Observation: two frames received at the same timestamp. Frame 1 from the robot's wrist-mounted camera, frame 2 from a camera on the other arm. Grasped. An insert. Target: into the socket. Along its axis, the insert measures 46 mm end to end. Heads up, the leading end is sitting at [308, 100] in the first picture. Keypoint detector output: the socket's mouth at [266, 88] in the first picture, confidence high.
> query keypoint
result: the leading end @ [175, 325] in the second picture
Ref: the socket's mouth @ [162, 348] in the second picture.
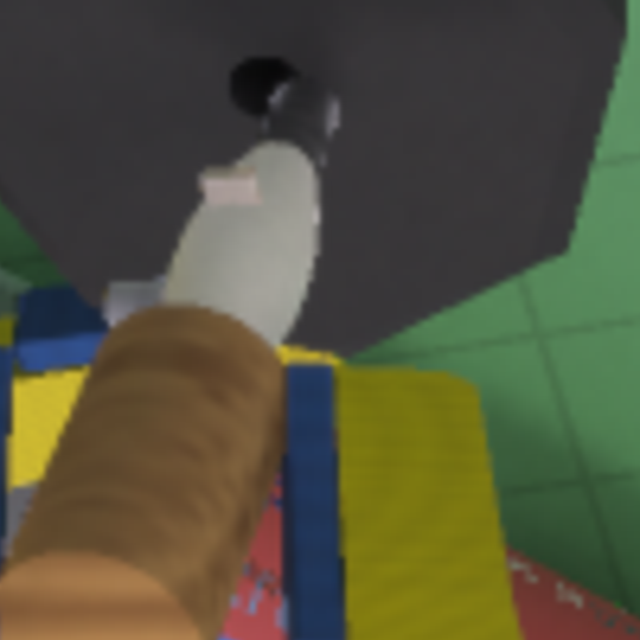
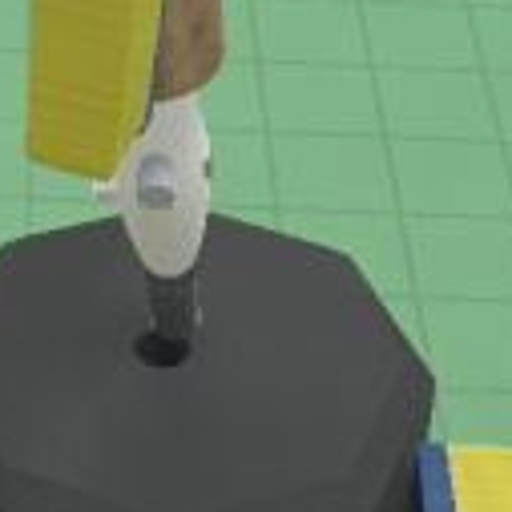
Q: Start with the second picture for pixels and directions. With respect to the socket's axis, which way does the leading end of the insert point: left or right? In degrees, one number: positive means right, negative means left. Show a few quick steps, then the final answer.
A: Leading end at [175, 325]
20 mm back along its center line: [157, 130]
If it were straight, that would be at [186, 108]
The difference has a component of 27.9 px left
At about 14.81 px/mm, that's 27.9 / 14.81 = 1.9 mm
Its back end leans asin(1.9 / 20) = 5° that way, so its leading end points right
Answer: 5
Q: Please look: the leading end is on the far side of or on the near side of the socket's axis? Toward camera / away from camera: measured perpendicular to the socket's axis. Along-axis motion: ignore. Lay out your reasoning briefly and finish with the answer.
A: The second picture: leading end at [175, 325], socket at [162, 348]
The first picture: leading end at [308, 100], socket at [266, 88]
Let g be the gap along the axis, d the offset away from the second picture's camera, and s the offset to the right in the second picture
s ≈ 0.9 mm
In the second picture it looks 1.7 mm out along the axis: 0.73 g + 0.69 d = 1.7
In the first picture it looks 2.3 mm across the axis (right is positive): 0.95 d + 0.31 s = 2.3
Solving: g = 0.3 mm, d = 2.1 mm
Answer: far side
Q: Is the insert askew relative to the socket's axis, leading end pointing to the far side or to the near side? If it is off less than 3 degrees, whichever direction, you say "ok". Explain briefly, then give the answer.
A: Leading end at [175, 325]
20 mm back along its center line: [157, 130]
If it were straight, that would be at [186, 108]
The difference has a component of 20.4 px to the near side
At about 9.05 px/mm, that's 20.4 / 9.05 = 2.3 mm
Its back end leans asin(2.3 / 20) = 7° that way, so its leading end points to the far side
Answer: far side
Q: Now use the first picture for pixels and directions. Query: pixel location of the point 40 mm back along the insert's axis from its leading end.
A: [127, 560]
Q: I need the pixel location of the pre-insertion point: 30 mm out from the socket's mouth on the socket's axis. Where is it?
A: [215, 458]
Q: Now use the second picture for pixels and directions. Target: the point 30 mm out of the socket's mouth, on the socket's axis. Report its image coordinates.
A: [178, 9]
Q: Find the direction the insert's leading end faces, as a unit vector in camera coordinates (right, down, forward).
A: [0.09, 0.73, 0.68]
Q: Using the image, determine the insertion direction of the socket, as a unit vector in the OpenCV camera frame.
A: [-0.01, 0.80, 0.60]
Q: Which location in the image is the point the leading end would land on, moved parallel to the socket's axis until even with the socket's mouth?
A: [175, 328]
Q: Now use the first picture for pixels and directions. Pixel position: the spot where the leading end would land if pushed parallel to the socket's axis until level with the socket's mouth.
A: [308, 97]
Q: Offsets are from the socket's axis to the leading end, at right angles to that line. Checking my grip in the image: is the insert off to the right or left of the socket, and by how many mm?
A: Right, 2.3 mm
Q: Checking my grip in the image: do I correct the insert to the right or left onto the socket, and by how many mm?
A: Left, 2.3 mm
